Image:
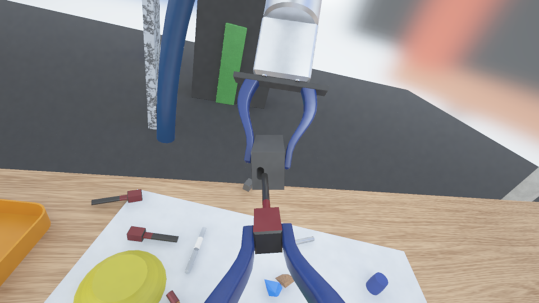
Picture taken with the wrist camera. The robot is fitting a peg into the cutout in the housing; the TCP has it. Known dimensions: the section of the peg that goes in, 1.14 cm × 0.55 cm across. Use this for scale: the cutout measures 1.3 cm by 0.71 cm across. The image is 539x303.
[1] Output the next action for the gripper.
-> Tilt the peg's back end 4° left and 2° towards the camera, pivoting on its leading end. Roll it 2° clockwise, as seen from its back end. Move the peg 4.5 mm left and 0.9 mm away from the camera. Then guide it straight in.
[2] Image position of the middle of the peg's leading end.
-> [264, 178]
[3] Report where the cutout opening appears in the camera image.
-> [260, 173]
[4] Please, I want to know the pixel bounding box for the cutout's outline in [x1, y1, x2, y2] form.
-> [256, 167, 264, 179]
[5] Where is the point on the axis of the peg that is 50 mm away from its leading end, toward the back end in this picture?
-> [266, 213]
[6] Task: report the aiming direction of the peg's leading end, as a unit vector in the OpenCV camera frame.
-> [-0.04, -0.36, 0.93]
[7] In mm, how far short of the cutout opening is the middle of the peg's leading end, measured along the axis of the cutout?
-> 11.6 mm
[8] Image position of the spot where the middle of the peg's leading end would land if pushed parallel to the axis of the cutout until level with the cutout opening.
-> [265, 173]
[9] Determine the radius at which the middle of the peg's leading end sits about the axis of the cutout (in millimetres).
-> 4.6 mm
